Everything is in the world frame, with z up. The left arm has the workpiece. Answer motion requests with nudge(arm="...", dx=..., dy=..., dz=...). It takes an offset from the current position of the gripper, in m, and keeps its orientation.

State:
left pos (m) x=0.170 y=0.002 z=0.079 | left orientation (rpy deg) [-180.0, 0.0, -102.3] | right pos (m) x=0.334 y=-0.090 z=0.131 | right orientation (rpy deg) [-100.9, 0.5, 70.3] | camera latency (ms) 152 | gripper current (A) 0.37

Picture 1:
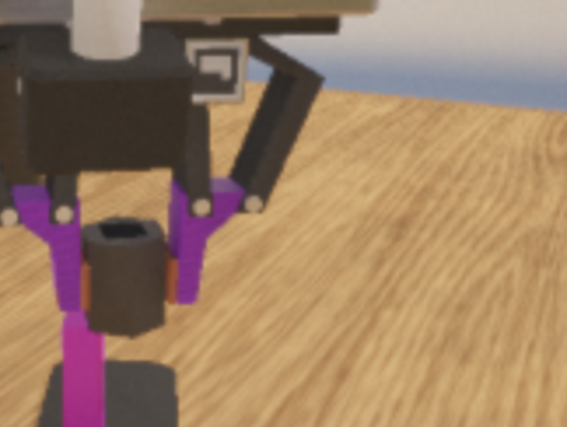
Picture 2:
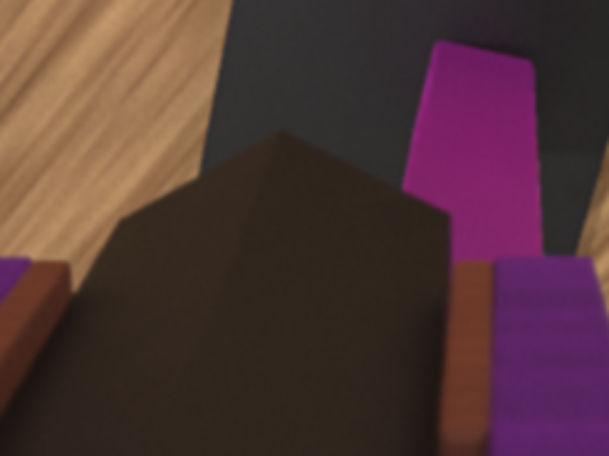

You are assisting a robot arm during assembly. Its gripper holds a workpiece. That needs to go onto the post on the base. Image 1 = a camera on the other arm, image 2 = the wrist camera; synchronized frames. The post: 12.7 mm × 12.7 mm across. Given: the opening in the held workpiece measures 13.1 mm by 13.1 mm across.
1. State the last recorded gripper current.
0.37 A
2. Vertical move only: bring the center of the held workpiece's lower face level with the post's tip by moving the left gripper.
nudge(arm="left", dx=0.000, dy=0.000, dz=-0.004)
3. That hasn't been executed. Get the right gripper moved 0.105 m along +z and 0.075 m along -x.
nudge(arm="right", dx=-0.075, dy=0.000, dz=0.105)
